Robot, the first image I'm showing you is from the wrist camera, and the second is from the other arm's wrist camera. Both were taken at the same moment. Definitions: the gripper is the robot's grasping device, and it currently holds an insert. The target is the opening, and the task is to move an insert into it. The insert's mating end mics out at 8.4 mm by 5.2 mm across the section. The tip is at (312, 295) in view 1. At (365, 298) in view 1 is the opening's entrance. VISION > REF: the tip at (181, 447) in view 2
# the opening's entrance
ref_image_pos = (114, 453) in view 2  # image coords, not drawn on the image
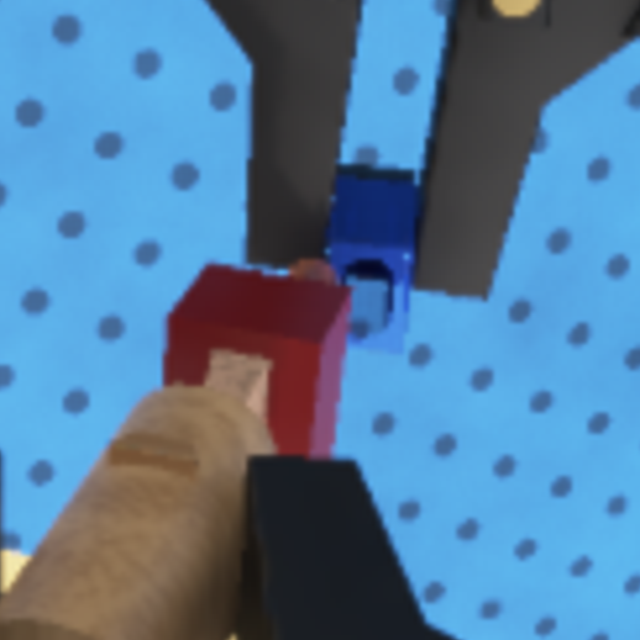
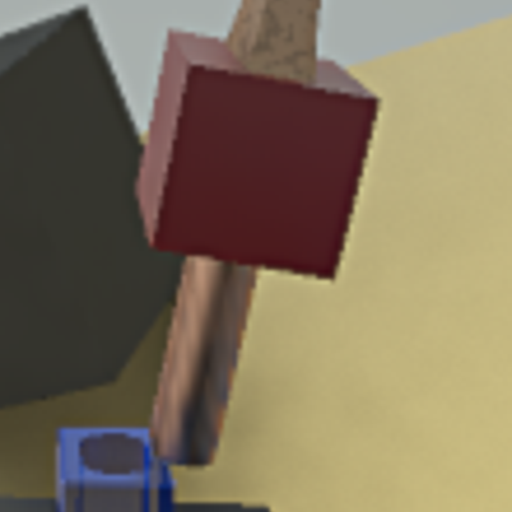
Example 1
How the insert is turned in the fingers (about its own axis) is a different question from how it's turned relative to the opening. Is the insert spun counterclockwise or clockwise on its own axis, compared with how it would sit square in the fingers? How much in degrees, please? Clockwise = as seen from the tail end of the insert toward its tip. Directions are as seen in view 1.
1° clockwise
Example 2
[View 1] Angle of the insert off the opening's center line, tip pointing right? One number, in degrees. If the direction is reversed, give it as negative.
9
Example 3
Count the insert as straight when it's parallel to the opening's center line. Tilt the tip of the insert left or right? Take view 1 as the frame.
Left
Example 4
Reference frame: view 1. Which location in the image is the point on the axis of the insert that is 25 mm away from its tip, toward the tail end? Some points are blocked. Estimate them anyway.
(252, 398)
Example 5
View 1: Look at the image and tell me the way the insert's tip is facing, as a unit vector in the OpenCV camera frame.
[0.28, -0.40, 0.87]
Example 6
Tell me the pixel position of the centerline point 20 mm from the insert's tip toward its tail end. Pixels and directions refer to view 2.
(234, 209)
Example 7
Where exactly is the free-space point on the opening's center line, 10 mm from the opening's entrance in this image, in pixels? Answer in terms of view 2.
(118, 335)
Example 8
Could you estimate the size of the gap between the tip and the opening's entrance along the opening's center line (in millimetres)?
0.5
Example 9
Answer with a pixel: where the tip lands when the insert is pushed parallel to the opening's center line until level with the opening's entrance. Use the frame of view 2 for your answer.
(181, 453)
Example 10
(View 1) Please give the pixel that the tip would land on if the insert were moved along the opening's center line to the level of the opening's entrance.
(312, 293)
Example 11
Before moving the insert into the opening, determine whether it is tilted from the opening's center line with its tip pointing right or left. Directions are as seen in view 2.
left
